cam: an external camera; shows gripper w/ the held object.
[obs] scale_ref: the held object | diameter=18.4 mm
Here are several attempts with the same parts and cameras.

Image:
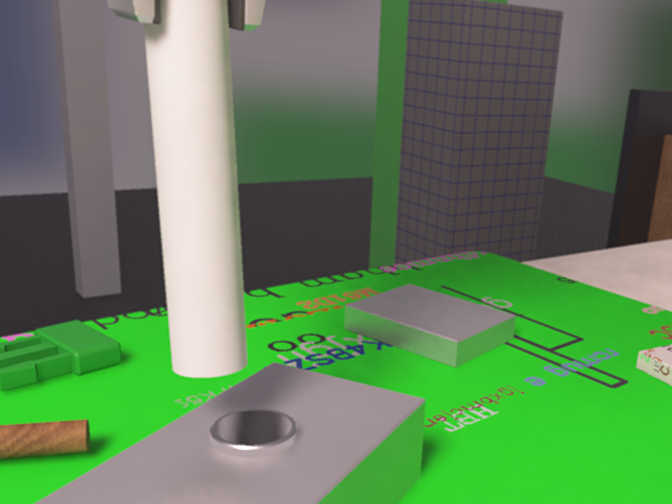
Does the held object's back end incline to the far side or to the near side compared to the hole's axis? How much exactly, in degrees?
5° to the far side

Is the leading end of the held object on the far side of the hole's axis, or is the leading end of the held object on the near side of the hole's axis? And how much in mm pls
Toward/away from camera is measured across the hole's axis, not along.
5.4 mm to the far side
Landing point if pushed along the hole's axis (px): [212, 419]
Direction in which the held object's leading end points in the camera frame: [-0.02, 0.96, 0.27]

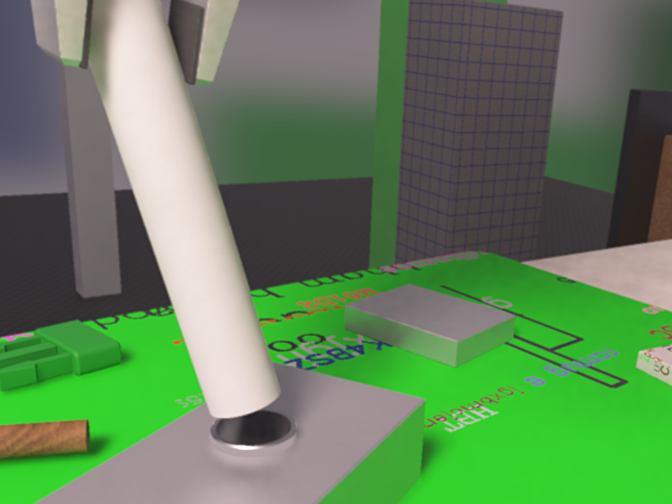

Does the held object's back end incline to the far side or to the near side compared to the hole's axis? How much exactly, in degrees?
5° to the far side
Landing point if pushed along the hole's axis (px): [245, 427]
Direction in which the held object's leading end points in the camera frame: [0.20, 0.93, 0.32]

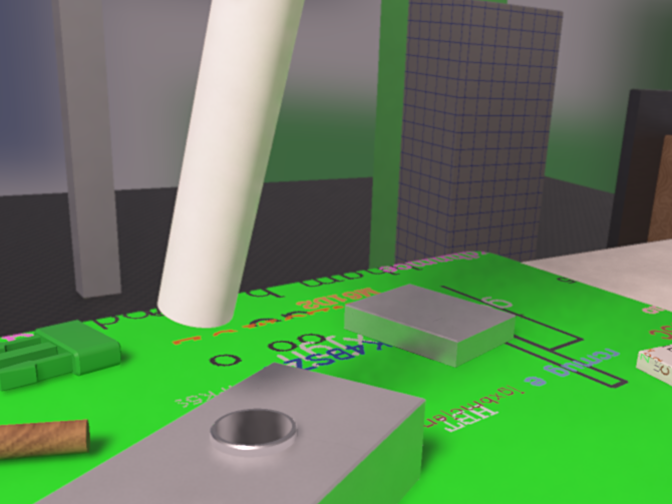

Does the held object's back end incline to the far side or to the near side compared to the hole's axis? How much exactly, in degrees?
10° to the near side

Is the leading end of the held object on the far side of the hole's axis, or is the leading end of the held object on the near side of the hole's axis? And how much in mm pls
10.0 mm to the far side
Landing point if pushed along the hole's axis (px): [199, 412]
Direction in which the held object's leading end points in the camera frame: [-0.32, 0.85, 0.41]
